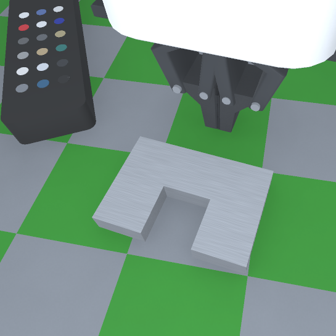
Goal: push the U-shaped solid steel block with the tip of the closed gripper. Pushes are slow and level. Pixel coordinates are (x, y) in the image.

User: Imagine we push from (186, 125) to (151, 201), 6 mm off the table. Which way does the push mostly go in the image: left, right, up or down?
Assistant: down

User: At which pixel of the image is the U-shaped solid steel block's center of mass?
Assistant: (189, 194)

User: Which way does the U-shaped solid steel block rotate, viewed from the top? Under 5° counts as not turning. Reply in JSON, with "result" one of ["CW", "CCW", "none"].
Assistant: {"result": "CCW"}
